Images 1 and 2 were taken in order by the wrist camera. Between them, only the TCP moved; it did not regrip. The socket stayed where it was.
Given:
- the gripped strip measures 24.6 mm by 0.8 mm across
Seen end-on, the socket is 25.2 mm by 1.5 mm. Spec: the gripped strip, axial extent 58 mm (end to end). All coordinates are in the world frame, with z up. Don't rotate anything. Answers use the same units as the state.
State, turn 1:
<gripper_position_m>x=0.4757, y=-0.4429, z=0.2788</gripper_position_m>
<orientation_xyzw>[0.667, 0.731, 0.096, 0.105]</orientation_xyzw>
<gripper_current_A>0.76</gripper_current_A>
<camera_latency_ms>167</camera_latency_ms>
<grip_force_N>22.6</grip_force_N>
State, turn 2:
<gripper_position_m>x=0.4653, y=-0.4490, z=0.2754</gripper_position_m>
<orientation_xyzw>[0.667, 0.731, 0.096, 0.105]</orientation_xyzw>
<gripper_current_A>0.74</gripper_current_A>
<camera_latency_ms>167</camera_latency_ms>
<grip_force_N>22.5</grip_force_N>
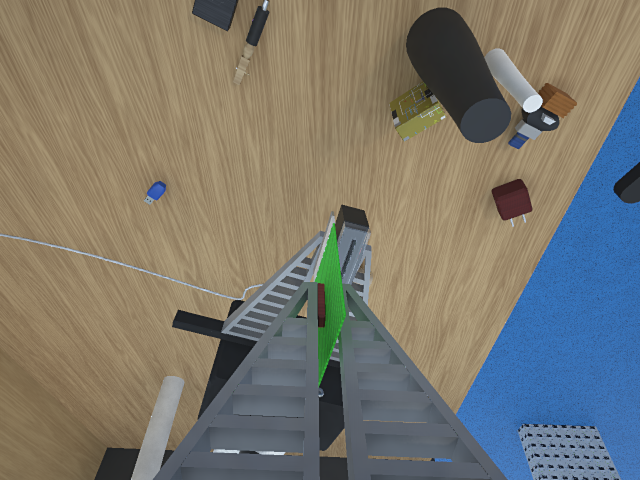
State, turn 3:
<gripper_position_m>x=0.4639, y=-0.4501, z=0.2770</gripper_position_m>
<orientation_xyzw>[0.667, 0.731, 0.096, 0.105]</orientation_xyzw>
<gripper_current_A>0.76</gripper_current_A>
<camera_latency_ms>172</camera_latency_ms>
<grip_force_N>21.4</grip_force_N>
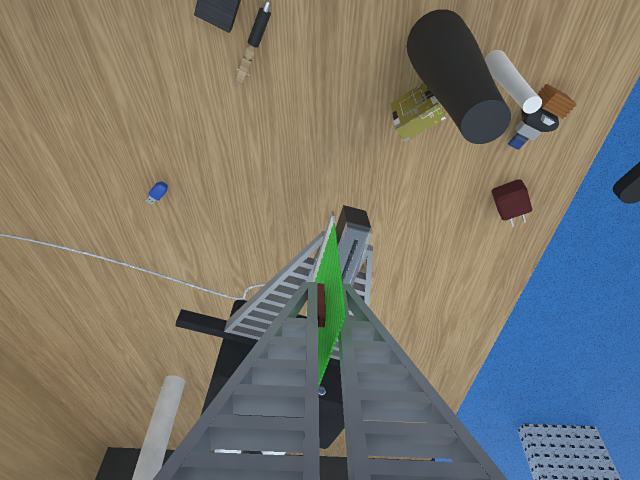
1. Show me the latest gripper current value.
0.76 A
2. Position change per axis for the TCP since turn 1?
x=-0.0118, y=-0.0072, z=-0.0018
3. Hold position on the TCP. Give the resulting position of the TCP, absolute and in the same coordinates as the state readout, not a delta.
x=0.4639, y=-0.4501, z=0.2770
